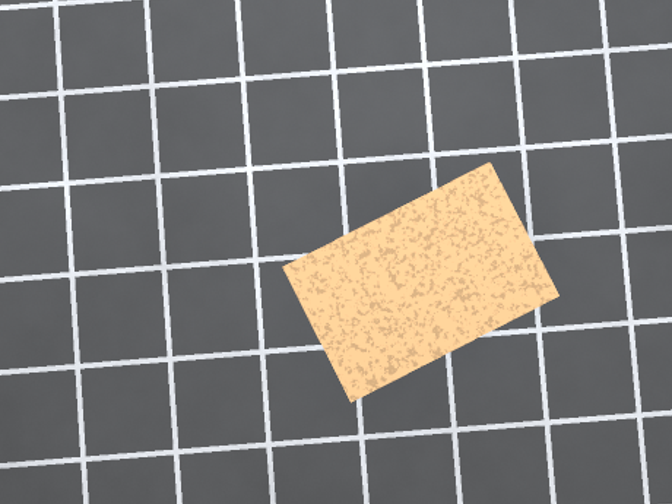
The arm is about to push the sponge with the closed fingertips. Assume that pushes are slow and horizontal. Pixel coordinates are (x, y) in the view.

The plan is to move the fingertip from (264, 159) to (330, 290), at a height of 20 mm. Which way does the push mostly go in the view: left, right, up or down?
down

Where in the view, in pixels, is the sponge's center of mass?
(420, 284)

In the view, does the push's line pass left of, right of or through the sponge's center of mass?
Left of it

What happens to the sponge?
It slides, and turns counterclockwise by about 20° (seen from above).
